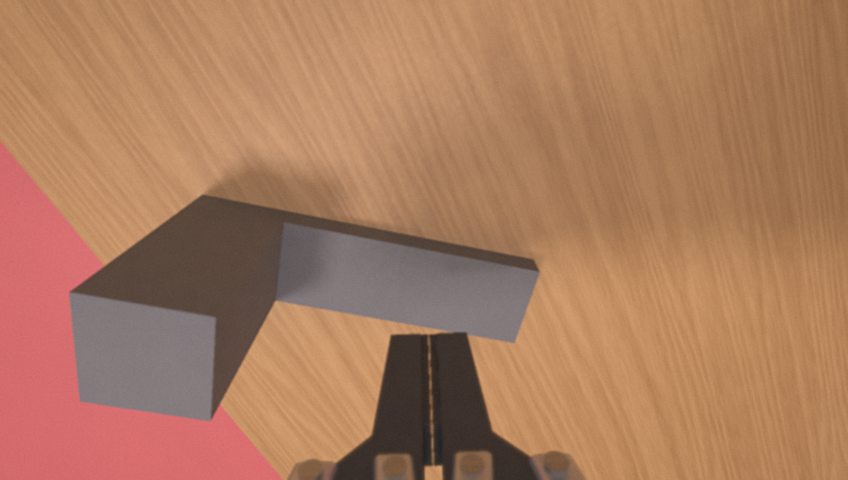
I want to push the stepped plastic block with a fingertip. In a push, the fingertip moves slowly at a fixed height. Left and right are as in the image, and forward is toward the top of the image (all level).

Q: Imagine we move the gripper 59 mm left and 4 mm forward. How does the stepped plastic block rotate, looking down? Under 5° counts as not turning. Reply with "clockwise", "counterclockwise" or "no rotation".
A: no rotation
